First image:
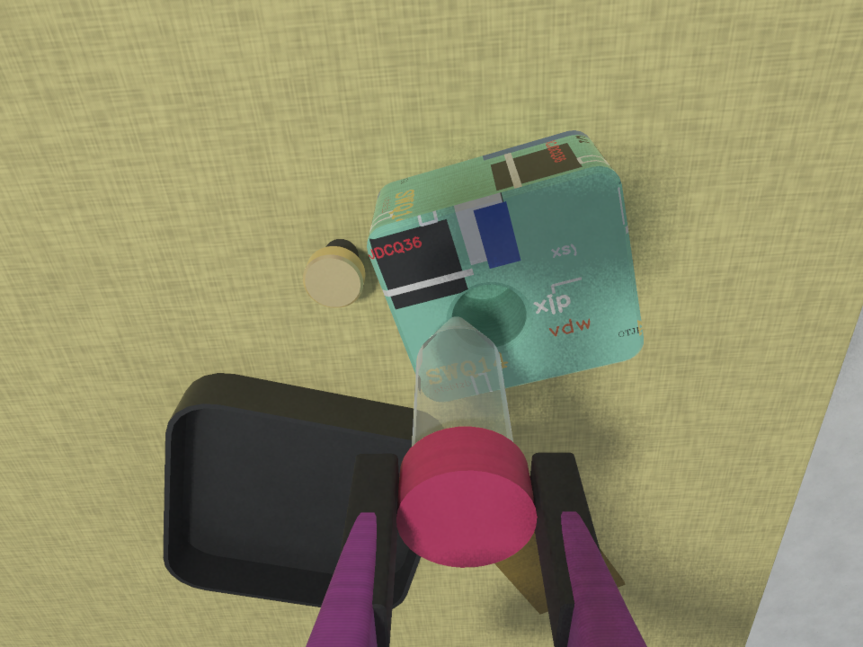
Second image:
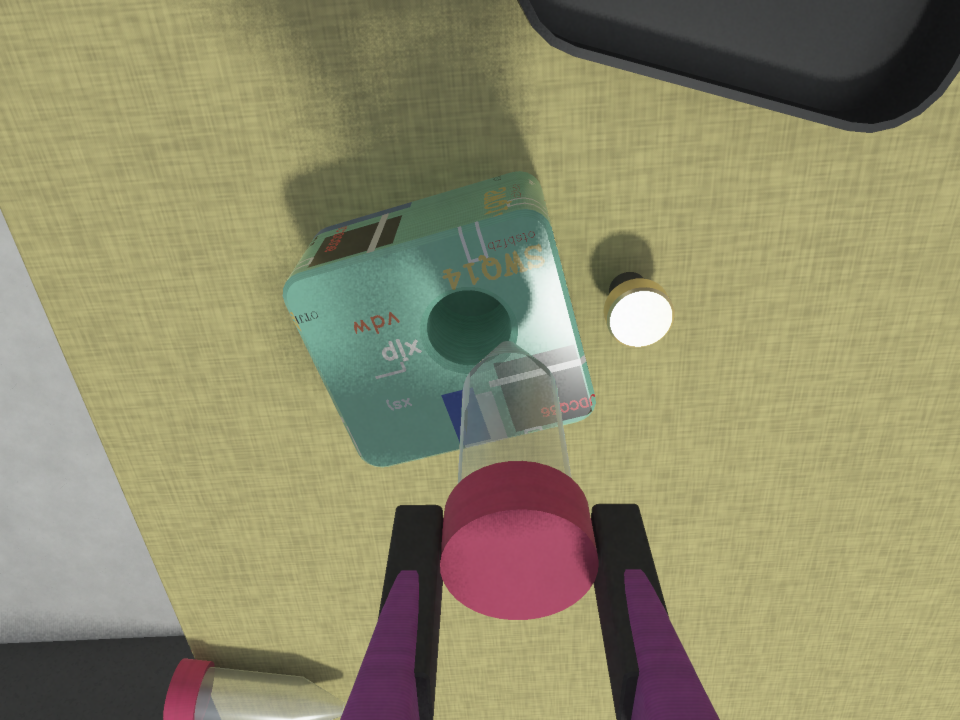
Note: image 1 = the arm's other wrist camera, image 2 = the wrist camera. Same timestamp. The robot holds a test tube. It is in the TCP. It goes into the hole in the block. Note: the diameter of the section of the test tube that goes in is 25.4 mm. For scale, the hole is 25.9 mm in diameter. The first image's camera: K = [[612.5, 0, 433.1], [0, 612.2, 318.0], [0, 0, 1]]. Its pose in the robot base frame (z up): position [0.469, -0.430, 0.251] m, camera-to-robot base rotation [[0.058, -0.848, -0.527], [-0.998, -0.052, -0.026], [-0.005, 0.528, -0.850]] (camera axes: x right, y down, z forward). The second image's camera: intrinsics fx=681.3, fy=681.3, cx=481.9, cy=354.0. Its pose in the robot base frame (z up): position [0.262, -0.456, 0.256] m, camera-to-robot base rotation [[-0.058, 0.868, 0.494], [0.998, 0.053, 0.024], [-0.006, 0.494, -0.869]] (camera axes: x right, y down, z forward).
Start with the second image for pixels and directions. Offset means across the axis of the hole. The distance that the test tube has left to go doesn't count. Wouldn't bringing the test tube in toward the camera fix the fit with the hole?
Yes
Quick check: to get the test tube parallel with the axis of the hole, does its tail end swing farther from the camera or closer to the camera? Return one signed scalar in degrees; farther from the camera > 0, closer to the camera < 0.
-1
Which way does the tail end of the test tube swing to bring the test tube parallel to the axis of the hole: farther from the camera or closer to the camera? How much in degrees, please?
1 degree closer
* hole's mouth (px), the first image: (489, 320)
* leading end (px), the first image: (456, 324)
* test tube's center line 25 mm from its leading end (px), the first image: (458, 368)
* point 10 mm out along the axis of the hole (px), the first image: (491, 336)
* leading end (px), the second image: (507, 350)
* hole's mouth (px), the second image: (468, 331)
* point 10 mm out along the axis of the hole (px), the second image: (468, 347)
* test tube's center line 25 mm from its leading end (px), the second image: (510, 398)
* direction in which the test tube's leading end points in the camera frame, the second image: [0.01, -0.51, 0.86]
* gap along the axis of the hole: 7 mm
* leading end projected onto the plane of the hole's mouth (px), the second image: (507, 339)
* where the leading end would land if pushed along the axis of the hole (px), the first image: (455, 314)
